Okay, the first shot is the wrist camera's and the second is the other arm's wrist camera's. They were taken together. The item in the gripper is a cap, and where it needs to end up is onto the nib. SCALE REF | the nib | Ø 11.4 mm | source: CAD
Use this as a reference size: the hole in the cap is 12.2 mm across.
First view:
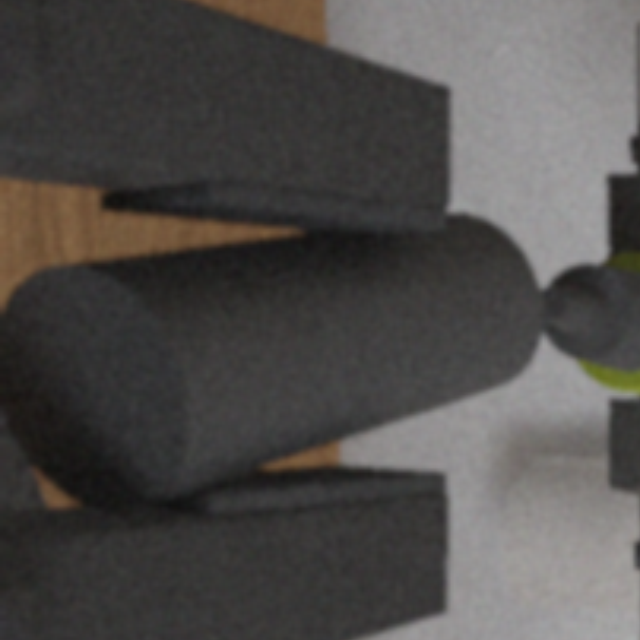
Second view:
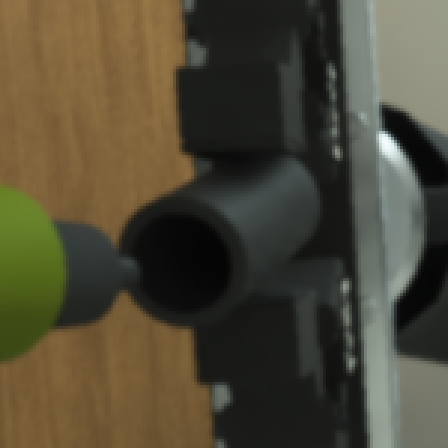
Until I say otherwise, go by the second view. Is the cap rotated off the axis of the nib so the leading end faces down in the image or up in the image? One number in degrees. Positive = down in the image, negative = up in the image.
14
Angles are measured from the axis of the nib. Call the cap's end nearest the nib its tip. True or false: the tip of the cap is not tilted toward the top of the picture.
True
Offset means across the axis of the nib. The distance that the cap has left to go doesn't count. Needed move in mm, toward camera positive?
1.4 mm
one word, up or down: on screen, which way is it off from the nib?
up
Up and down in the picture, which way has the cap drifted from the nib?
Up
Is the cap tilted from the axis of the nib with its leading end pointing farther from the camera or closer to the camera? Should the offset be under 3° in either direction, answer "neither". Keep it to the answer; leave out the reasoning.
closer
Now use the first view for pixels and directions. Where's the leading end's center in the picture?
x=468, y=302
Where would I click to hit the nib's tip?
x=550, y=303
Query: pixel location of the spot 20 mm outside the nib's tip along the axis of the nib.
x=443, y=277
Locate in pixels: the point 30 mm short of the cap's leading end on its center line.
x=170, y=371
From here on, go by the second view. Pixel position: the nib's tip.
x=126, y=274
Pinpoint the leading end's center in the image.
x=181, y=263
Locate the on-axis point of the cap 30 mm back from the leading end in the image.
x=254, y=212
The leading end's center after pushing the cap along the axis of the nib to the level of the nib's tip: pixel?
x=114, y=262
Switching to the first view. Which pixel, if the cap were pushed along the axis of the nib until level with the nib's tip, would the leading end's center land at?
x=537, y=316
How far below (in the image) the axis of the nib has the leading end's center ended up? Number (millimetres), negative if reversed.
1.6
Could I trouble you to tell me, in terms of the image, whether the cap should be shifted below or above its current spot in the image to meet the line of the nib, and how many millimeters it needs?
Above, 1.6 mm
